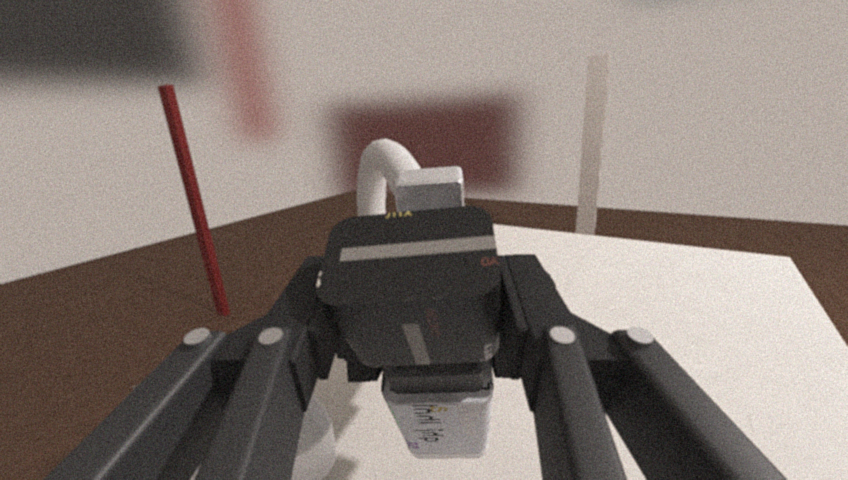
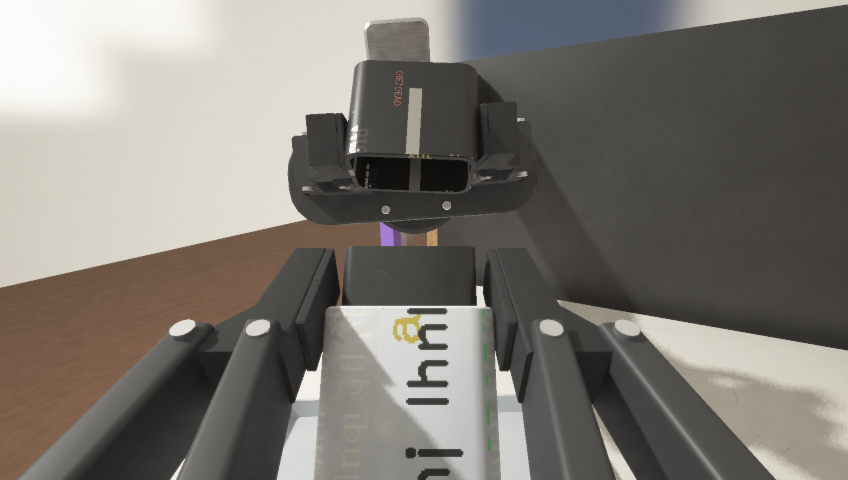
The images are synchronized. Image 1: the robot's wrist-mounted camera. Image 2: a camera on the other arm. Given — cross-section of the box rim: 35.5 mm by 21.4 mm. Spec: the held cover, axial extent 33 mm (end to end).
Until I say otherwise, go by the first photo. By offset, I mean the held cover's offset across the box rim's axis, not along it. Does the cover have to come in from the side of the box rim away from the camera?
No
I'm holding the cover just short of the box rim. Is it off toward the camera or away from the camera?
It's off toward the camera.
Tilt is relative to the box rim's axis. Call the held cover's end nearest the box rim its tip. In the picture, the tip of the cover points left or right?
right
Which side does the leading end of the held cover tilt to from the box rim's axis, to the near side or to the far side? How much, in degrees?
0.8° to the far side
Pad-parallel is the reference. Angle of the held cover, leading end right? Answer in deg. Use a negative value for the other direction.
6.6
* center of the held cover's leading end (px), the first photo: (426, 321)
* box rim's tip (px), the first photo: (433, 347)
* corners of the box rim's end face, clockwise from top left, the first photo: (387, 323), (479, 319), (485, 374), (382, 377)
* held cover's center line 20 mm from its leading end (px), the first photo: (416, 283)
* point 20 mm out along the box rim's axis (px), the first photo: (428, 319)
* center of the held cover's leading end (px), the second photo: (411, 175)
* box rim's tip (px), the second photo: (411, 255)
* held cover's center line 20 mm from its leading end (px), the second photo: (414, 122)
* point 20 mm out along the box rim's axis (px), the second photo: (411, 191)
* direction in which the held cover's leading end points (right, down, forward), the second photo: [-0.04, 0.96, -0.29]
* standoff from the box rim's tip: 27.8 mm
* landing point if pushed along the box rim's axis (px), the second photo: (410, 259)
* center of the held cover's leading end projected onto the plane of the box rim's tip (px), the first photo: (434, 361)
